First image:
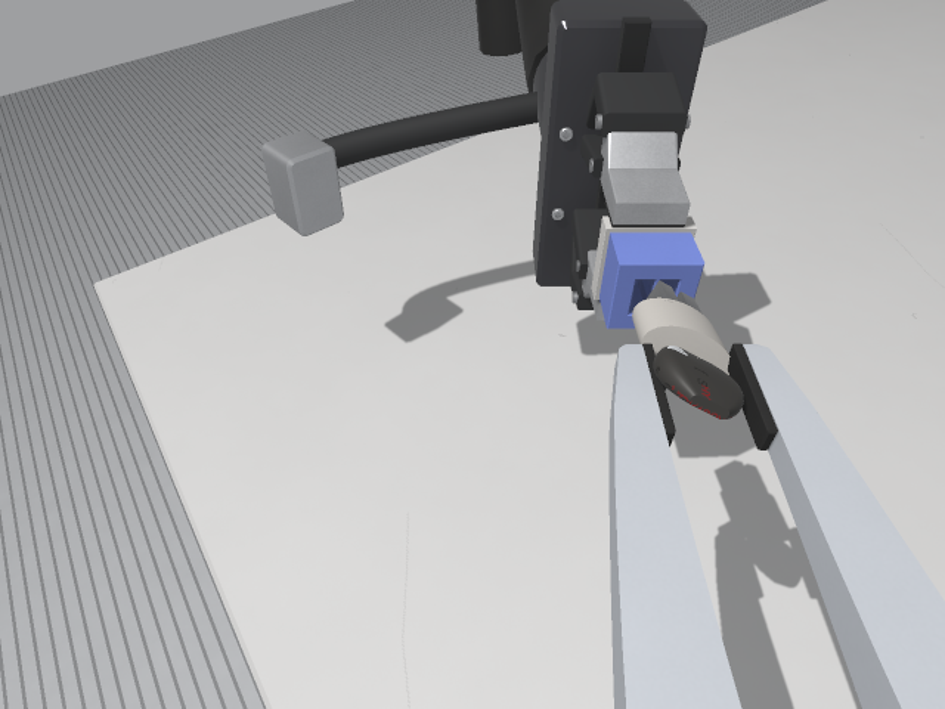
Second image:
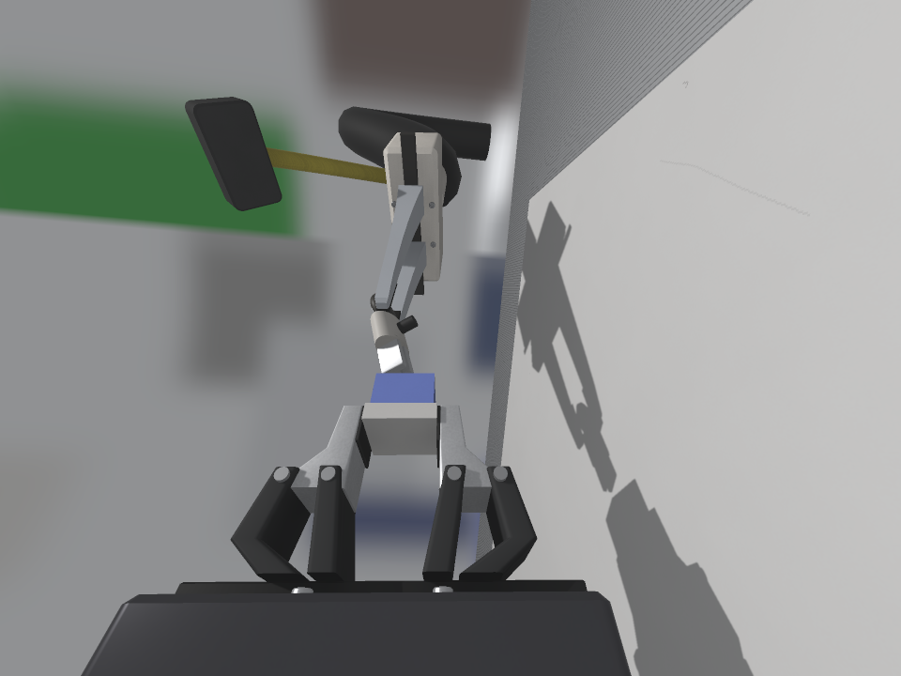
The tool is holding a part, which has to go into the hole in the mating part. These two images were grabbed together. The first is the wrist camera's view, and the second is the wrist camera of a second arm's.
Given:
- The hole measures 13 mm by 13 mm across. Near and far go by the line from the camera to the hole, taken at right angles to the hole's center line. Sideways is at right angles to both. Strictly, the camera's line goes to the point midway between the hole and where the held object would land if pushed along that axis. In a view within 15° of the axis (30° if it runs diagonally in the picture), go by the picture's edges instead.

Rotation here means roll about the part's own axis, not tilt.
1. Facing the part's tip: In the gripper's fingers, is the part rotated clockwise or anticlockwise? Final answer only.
anticlockwise
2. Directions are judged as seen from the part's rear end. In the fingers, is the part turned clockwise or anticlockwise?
clockwise
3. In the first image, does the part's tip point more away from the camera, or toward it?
away
